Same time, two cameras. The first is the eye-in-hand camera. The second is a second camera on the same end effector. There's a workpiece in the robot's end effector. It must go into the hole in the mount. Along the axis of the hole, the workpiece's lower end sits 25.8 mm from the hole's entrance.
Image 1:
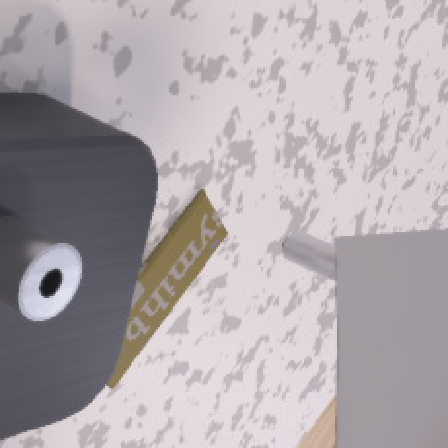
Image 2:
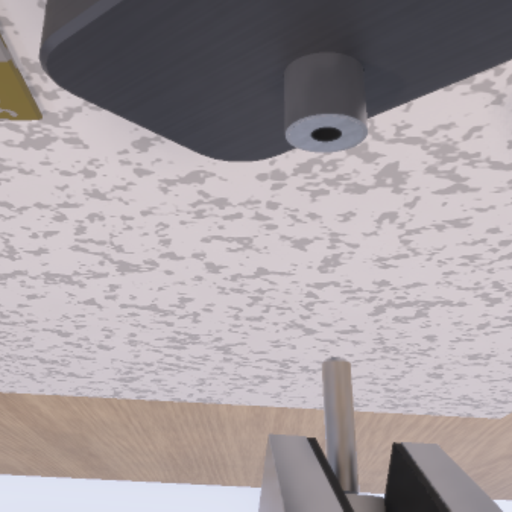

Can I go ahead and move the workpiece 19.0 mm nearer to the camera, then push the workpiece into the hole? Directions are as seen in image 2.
Yes. It's already straight, so go ahead.
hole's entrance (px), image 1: (51, 282)
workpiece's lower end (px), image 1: (289, 243)
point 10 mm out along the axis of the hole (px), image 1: (106, 314)
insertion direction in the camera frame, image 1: [-0.79, -0.42, 0.45]
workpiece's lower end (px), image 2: (335, 359)
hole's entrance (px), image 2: (326, 134)
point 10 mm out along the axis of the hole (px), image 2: (329, 201)
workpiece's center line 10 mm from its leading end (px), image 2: (340, 433)
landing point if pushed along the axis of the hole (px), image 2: (327, 192)
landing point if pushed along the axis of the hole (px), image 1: (135, 169)
